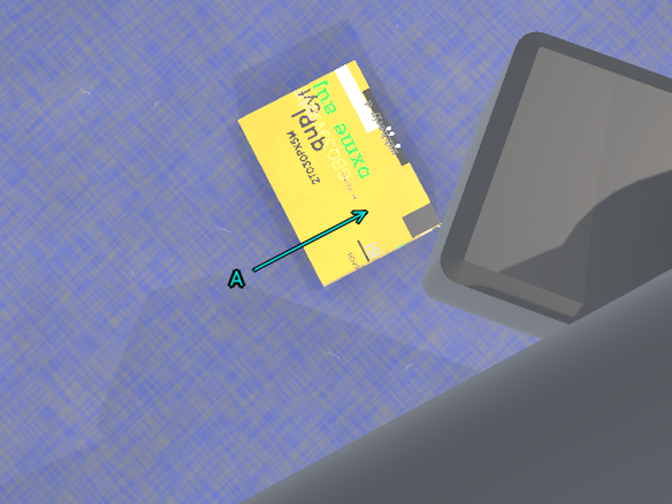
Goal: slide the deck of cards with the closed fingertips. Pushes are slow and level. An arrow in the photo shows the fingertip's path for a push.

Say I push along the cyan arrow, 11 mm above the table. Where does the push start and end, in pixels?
From [254, 269] to [365, 212]

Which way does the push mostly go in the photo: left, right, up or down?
right

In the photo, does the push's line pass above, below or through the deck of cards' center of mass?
Below it

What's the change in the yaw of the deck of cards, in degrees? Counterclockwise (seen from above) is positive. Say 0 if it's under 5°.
36
